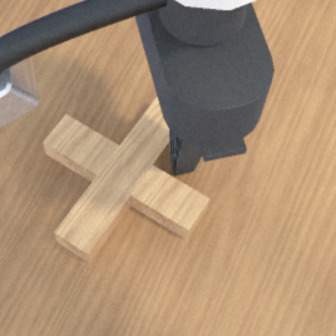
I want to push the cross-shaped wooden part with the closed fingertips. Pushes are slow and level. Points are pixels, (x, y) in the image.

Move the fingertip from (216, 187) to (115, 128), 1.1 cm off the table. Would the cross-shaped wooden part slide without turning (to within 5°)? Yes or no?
No

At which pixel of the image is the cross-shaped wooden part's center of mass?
(125, 175)

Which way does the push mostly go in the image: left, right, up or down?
left
